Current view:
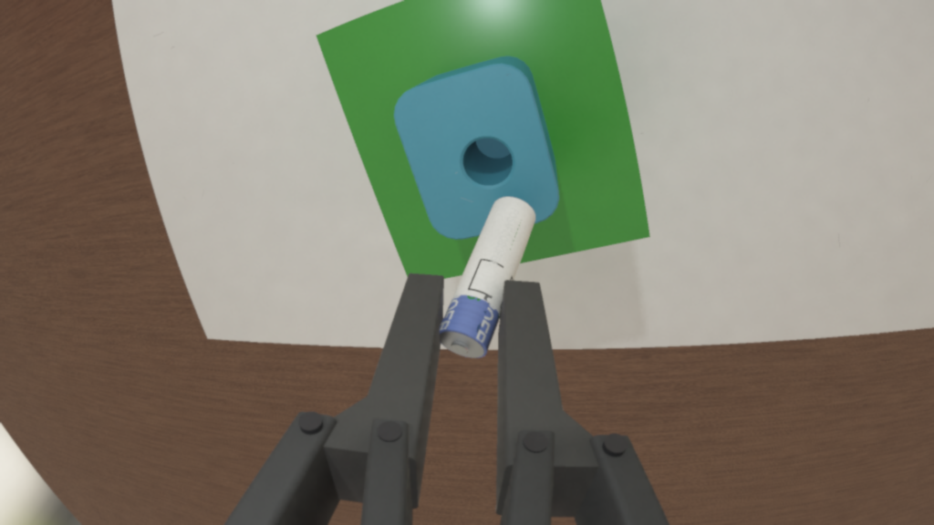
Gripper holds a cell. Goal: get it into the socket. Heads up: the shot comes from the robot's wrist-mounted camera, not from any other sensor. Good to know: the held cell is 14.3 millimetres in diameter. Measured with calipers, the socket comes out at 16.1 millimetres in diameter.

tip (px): [514, 212]
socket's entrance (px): [487, 162]
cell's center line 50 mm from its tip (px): [461, 345]
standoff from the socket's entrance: 4 mm
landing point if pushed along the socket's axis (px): [514, 207]
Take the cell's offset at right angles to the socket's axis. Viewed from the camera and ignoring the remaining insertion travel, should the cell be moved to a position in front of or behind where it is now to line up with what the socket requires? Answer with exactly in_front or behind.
in_front
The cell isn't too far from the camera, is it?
Yes, it is.
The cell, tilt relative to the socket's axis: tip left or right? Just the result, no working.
right
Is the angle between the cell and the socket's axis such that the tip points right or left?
right
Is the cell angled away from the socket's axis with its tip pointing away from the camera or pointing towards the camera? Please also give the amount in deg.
towards, 26°
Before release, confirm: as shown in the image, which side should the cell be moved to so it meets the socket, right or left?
Left
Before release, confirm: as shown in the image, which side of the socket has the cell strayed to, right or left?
Right
